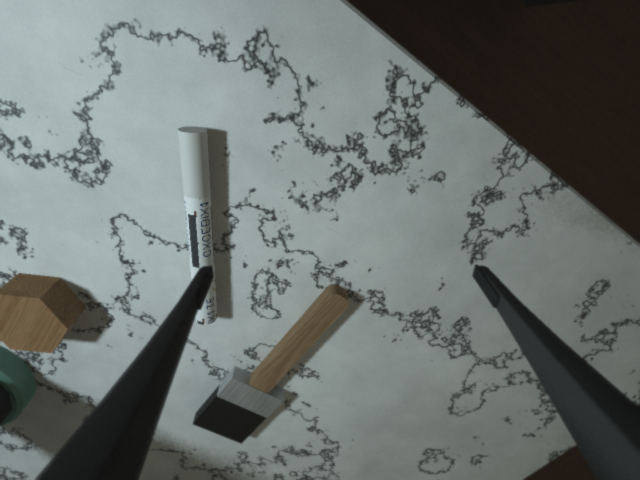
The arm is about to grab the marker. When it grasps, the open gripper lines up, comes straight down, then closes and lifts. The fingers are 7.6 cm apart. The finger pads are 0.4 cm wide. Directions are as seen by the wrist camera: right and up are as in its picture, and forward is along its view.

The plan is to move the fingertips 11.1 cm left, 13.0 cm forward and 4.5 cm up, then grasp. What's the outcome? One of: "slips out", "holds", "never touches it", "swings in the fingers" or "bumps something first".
holds
